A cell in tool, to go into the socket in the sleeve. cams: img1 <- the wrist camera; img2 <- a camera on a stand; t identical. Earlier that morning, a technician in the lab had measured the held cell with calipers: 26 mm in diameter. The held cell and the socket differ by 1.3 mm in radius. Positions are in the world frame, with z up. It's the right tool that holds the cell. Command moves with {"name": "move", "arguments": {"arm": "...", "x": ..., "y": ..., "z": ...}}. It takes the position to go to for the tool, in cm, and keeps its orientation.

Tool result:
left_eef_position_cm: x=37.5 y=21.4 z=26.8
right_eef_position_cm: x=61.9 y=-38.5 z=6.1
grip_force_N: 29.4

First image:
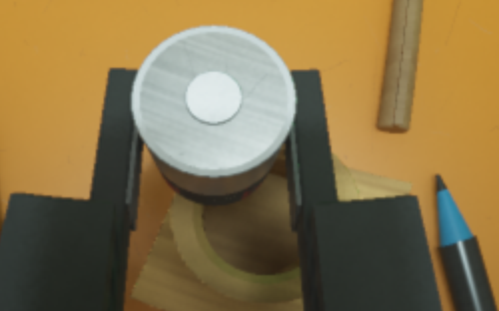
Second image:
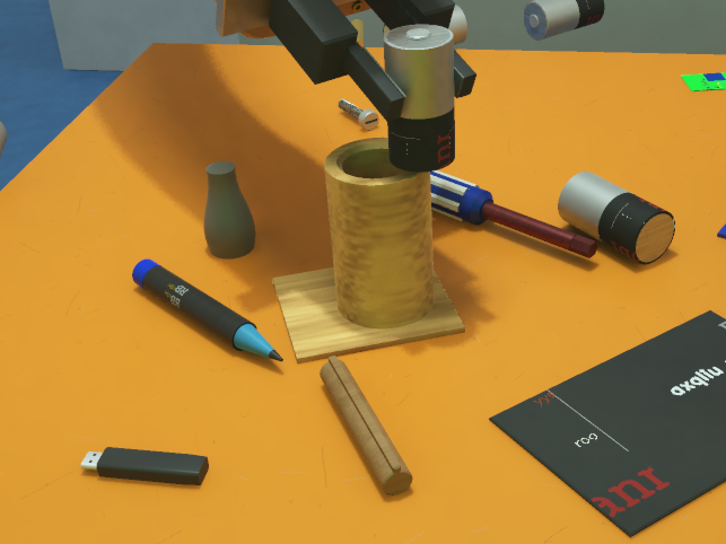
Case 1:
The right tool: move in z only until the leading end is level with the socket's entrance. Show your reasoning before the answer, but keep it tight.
Now at x=61.9 y=-38.5 z=6.1
Move by x=0.0 y=0.0 z=-0.3
x: 61.9 + 0.0 = 61.9
y: -38.5 + 0.0 = -38.5
z: 6.1 - 0.3 = 5.8
So: {"name": "move", "arguments": {"arm": "right", "x": 61.9, "y": -38.5, "z": 5.8}}
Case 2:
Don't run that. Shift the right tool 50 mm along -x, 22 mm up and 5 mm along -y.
{"name": "move", "arguments": {"arm": "right", "x": 56.9, "y": -39.0, "z": 8.3}}
